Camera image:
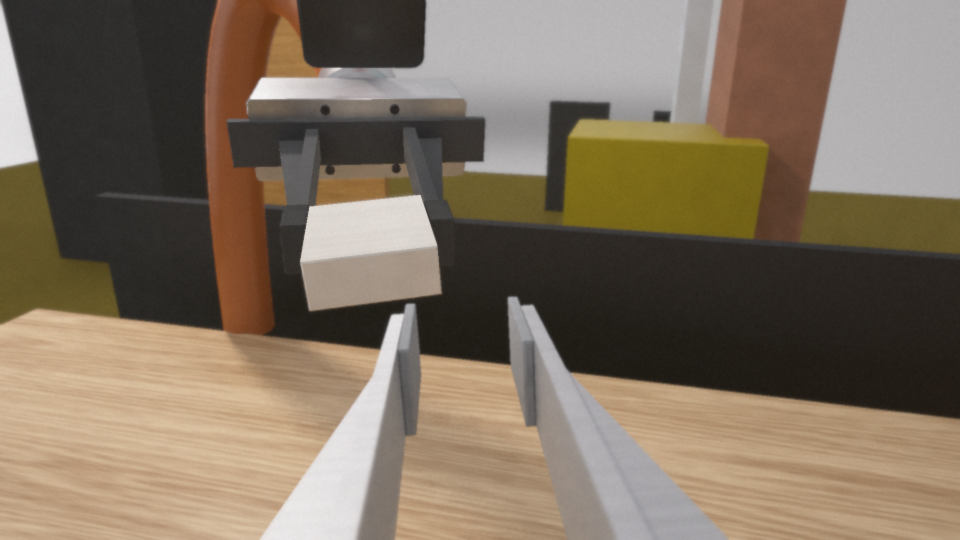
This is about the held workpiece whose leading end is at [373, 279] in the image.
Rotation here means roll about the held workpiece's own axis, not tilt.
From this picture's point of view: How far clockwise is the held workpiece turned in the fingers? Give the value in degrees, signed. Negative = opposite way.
-4
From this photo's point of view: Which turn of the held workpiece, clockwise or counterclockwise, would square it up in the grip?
clockwise
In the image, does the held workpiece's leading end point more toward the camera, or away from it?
toward
